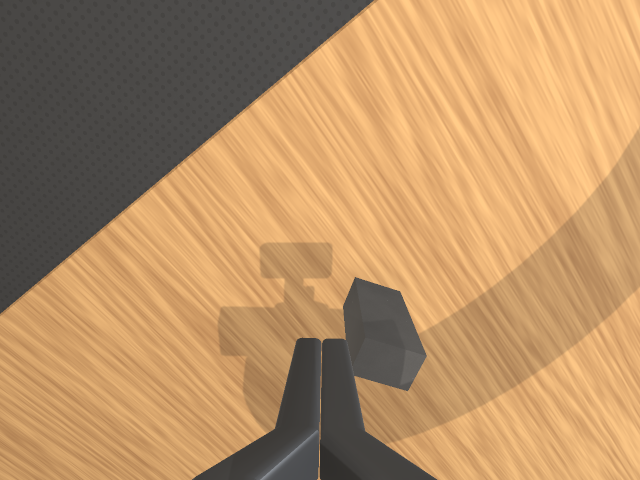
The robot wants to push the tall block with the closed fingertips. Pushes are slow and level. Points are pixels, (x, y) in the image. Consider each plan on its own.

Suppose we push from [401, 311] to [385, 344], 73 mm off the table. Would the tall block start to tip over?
Yes.

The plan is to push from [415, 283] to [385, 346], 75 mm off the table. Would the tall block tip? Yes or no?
Yes
